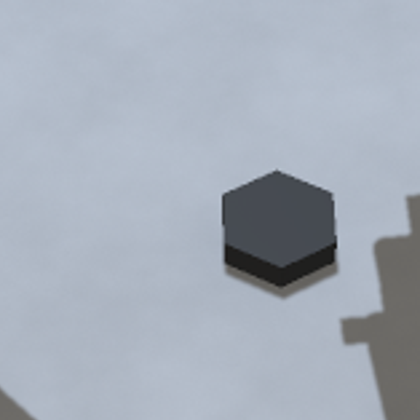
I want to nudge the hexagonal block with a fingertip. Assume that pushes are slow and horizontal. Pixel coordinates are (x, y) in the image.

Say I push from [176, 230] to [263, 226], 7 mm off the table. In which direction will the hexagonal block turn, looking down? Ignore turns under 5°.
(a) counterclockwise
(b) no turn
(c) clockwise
b
